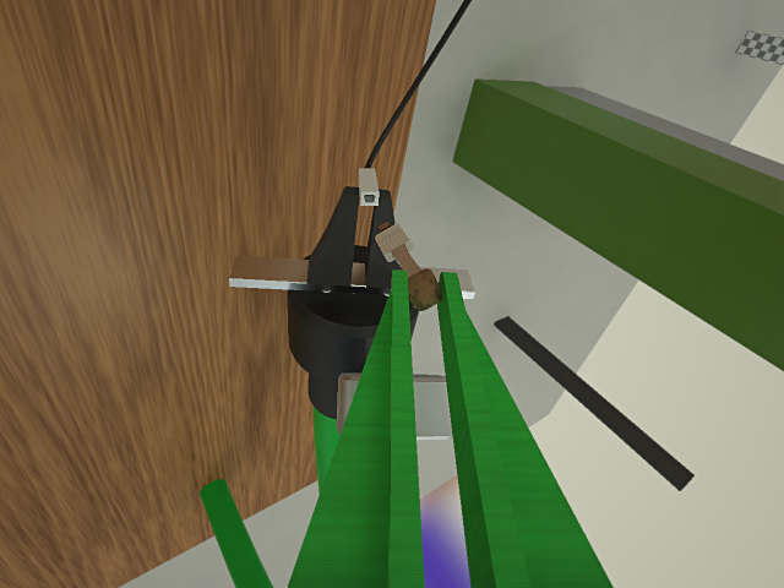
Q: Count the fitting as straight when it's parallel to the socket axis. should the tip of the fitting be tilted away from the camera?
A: no

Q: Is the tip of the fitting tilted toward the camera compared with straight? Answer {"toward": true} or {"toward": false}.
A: {"toward": false}

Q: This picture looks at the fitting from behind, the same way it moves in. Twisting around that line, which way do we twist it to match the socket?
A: Clockwise.

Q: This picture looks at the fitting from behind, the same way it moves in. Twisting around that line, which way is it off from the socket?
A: Counterclockwise.

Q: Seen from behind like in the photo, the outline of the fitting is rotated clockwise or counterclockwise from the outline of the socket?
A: counterclockwise

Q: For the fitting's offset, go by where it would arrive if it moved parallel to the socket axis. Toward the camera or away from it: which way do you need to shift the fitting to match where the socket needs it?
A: Toward

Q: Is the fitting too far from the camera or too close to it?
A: Too far from the camera, by 5.2 mm.

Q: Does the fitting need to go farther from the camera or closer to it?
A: Closer to the camera, by 5.2 mm.

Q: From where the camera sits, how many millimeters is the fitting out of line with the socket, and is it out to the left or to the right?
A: 4.6 mm, to the right

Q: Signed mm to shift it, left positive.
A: 4.6 mm

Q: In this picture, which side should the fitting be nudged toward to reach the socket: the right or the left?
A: It should be nudged toward the left.

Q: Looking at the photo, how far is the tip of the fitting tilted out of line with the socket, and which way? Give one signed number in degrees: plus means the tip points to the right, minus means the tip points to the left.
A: -9°

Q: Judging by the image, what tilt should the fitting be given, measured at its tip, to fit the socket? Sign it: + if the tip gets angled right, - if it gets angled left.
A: 9°
